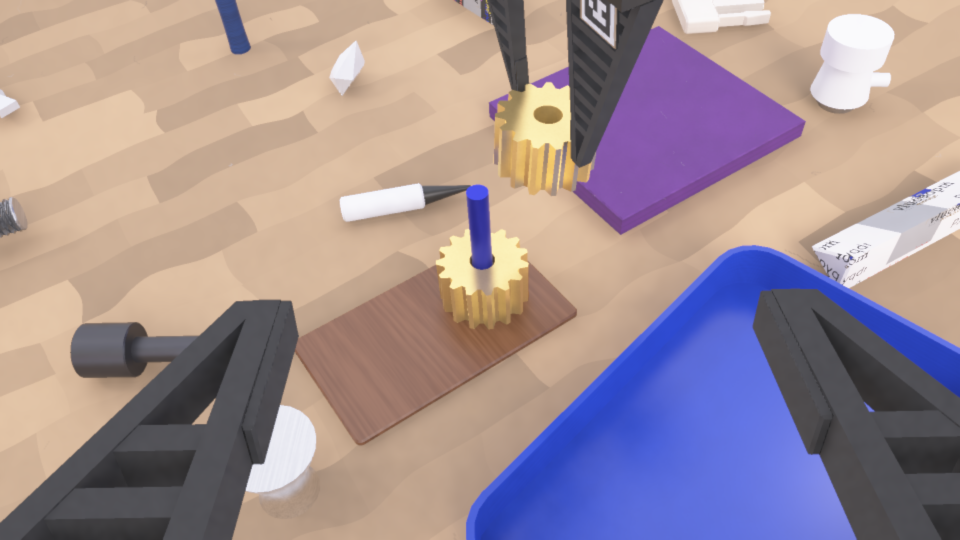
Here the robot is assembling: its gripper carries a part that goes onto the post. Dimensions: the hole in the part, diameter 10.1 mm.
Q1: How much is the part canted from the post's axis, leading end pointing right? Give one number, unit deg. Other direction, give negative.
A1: -3
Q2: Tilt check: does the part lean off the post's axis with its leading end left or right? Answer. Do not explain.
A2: left
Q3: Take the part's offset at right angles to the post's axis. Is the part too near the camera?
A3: No
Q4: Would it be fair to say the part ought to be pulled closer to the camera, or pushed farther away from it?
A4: pulled
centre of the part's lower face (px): (543, 161)
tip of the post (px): (477, 192)
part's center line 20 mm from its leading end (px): (547, 116)
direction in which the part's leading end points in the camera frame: [-0.01, 0.64, 0.77]
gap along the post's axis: 3 mm
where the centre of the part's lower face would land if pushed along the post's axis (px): (543, 168)
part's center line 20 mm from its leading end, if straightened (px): (544, 116)
